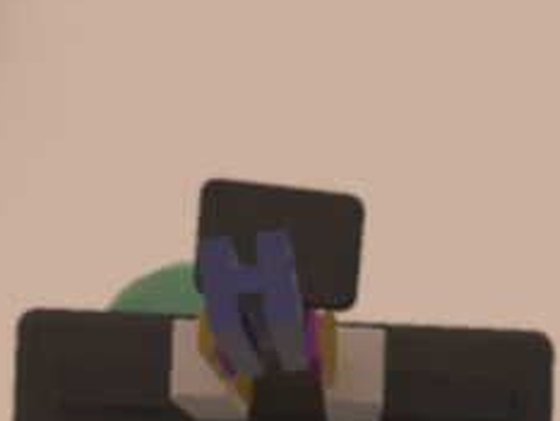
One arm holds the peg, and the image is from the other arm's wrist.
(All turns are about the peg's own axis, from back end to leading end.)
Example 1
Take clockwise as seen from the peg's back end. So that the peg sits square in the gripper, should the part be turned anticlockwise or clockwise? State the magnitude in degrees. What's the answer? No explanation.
10° anticlockwise
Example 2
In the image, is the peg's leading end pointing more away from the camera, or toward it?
Toward
